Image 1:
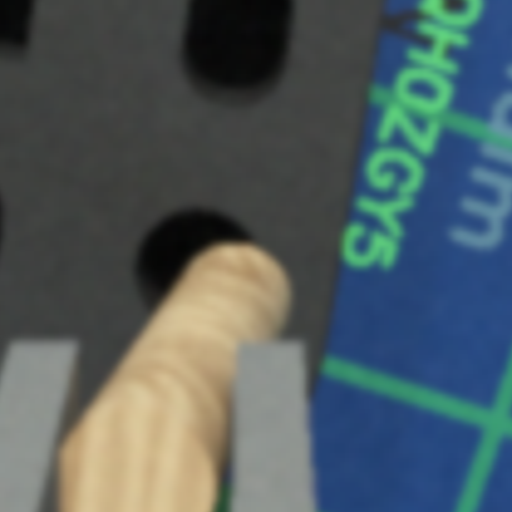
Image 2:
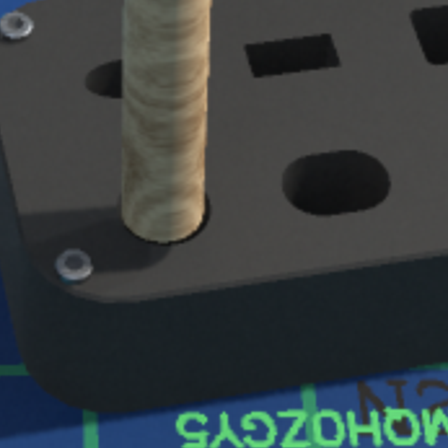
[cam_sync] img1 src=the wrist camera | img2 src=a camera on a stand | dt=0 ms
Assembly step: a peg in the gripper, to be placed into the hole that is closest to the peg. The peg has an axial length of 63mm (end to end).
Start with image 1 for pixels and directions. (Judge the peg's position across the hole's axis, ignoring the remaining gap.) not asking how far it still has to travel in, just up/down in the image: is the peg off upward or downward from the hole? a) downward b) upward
a
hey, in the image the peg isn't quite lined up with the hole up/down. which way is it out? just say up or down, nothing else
down
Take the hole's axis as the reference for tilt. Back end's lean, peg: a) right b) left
b
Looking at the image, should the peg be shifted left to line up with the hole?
Yes
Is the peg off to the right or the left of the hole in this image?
The right
